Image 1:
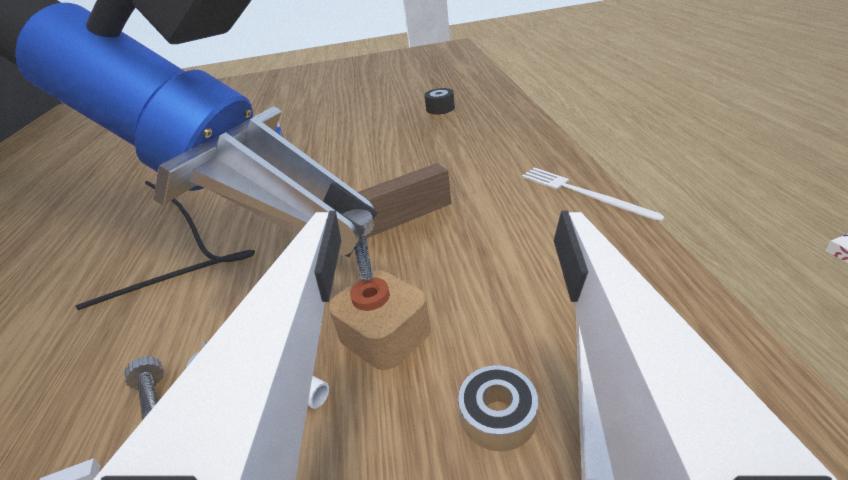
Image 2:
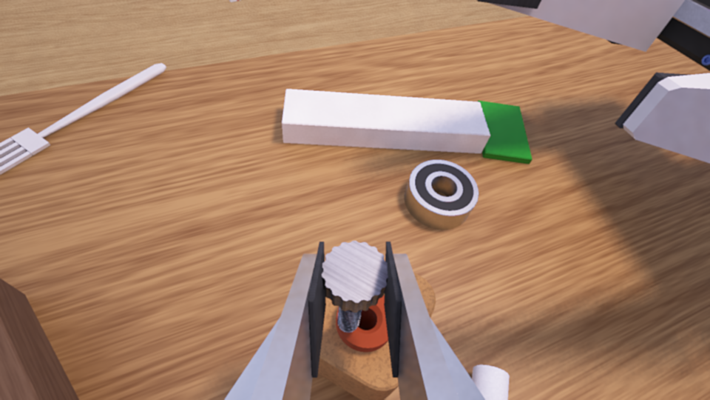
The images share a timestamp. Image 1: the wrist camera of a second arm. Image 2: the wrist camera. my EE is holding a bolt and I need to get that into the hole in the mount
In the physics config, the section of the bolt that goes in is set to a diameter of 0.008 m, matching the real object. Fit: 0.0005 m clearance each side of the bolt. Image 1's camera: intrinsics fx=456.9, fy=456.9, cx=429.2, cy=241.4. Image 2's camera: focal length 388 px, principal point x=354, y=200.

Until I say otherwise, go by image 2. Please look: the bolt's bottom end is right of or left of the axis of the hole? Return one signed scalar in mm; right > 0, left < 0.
-5.9

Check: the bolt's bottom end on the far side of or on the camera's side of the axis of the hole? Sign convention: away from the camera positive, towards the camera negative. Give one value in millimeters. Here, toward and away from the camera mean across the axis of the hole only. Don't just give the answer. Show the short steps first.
Image 2: tip at x=348, y=322, hole at x=366, y=317
Image 1: tip at x=366, y=276, hole at x=369, y=290
Let g be the gap along the axis, d the offset away from image 2's camera, and s the offset to the right in image 2
s ≈ -5.9 mm
In image 2 it looks -4.2 mm out along the axis: 0.35 g + 0.94 d + 0.05 s = -4.2
In image 1 it looks 8.3 mm out along the axis: 0.76 g - 0.48 d - 0.44 s = 8.3
Solving: g = 4.0 mm, d = -5.6 mm
Final answer: -5.6

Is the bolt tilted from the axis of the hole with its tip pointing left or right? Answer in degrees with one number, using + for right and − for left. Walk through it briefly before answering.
Tip at x=348, y=322
30 mm back along its center line: x=353, y=287
If it were straight, that would be at x=356, y=290
The difference has a component of 4.5 px left
At about 3.29 px/mm, that's 4.5 / 3.29 = 1.4 mm
Its top leans asin(1.4 / 30) = 3° that way, so its tip points right
Final answer: +3
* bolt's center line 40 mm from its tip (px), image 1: x=355, y=220
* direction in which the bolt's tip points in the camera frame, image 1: [0.08, 0.82, 0.57]
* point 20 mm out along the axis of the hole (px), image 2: x=373, y=297
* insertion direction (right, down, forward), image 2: [-0.10, 0.58, 0.81]
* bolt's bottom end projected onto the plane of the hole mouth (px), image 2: x=347, y=325
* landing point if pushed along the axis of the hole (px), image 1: x=367, y=281
